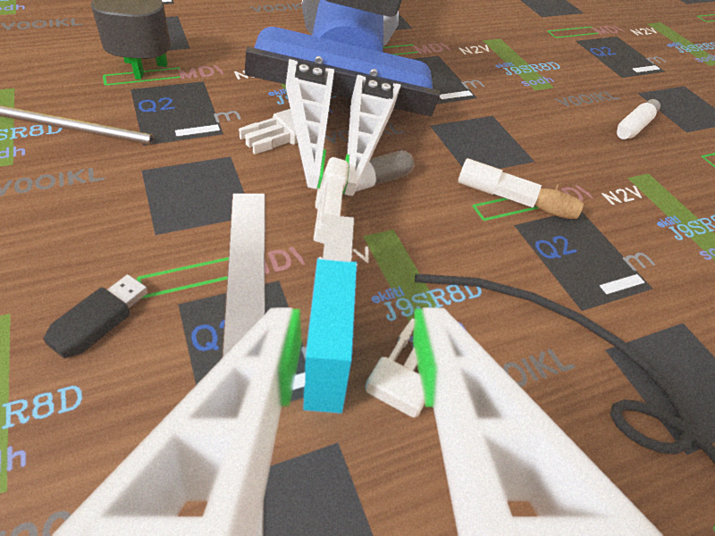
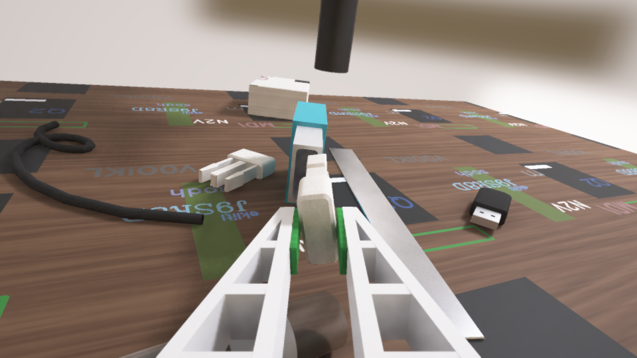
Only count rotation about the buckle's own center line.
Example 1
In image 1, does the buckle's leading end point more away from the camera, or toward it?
Toward

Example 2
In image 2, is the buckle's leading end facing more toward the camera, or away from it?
Away

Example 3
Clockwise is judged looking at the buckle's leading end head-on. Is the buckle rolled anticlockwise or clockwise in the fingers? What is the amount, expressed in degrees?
7.1 degrees clockwise
